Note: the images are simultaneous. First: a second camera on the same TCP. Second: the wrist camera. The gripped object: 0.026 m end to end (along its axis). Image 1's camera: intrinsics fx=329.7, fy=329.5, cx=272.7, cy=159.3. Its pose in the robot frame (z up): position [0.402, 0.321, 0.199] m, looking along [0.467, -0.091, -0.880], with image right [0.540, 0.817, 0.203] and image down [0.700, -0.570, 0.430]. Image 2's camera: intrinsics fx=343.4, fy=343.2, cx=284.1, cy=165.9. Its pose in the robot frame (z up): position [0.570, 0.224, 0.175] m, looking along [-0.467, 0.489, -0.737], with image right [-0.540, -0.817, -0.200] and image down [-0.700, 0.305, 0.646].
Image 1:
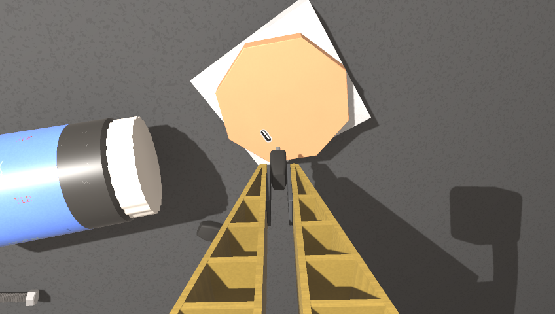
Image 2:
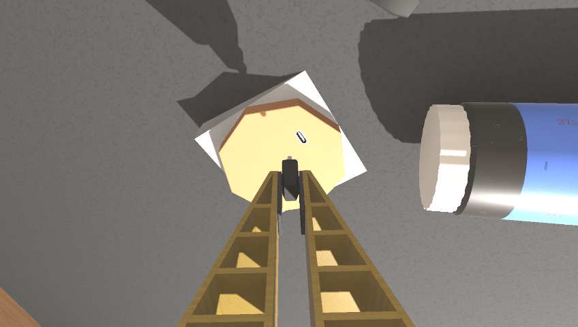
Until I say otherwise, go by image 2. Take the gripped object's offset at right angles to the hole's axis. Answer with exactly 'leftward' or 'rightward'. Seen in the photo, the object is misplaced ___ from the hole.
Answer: leftward

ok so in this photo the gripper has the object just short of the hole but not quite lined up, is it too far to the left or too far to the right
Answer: too far to the left

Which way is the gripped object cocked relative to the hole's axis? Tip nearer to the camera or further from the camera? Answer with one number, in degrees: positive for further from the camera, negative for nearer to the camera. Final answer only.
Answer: 0

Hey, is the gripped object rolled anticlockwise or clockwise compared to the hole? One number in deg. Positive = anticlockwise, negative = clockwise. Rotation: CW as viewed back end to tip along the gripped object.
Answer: -31

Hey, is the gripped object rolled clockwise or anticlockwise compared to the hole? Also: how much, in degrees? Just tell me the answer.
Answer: Clockwise, 31°

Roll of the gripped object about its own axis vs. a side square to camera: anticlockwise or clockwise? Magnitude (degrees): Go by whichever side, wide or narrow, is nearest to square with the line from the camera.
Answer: 0°

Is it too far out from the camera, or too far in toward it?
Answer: Too far out from the camera, 1.8 mm.

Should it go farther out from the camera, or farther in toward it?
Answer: Farther in toward the camera, 1.8 mm.
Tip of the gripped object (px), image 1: (278, 152)
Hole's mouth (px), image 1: (266, 135)
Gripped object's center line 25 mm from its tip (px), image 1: (278, 180)
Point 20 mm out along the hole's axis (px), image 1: (265, 153)
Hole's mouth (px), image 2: (301, 137)
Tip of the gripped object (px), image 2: (289, 162)
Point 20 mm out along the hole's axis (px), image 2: (303, 155)
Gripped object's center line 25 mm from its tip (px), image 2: (290, 191)
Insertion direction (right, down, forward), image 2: [0.00, -0.55, 0.83]
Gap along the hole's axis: 22.9 mm
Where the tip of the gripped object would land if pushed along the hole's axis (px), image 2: (289, 140)
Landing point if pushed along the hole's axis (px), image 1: (277, 132)

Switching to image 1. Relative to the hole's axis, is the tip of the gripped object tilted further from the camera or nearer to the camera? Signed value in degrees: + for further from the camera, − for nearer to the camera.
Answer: 0
